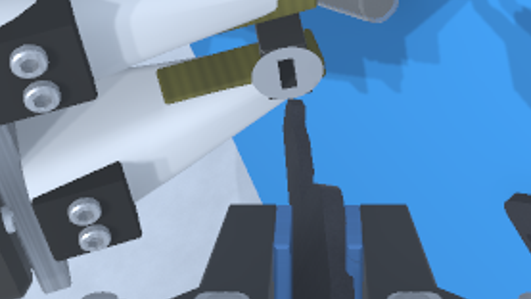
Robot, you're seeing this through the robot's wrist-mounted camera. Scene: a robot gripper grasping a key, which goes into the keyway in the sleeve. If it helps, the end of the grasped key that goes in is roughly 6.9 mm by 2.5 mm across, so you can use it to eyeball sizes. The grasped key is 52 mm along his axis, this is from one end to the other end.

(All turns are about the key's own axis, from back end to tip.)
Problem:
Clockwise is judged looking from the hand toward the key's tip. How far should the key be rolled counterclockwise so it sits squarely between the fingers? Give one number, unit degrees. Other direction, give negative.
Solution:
17
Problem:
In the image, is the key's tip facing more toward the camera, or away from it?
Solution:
Away
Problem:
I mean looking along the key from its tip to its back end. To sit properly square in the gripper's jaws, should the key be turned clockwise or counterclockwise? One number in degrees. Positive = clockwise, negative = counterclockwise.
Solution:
17
